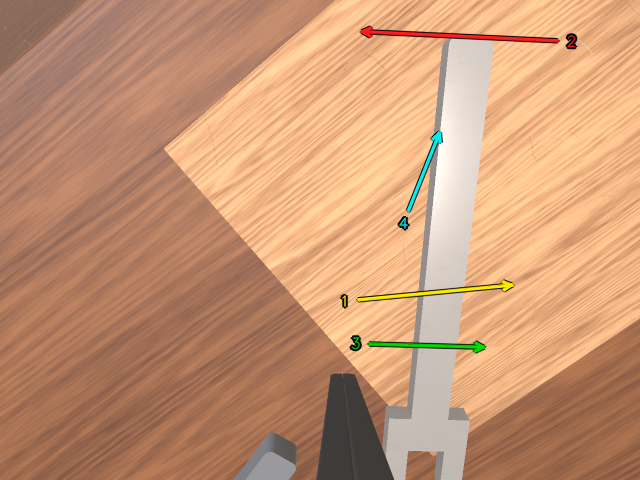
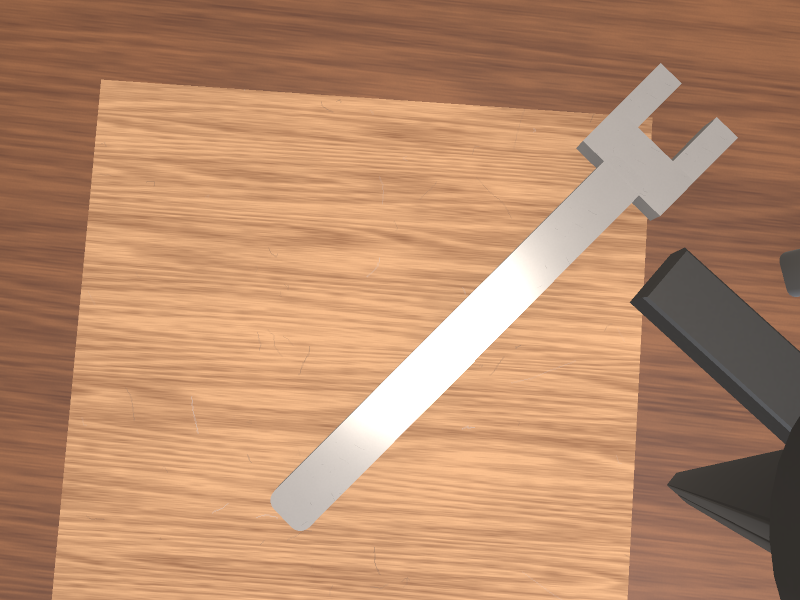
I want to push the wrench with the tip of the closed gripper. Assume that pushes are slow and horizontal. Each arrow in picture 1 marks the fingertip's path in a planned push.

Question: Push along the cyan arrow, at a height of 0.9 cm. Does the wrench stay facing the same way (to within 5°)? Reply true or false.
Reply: true
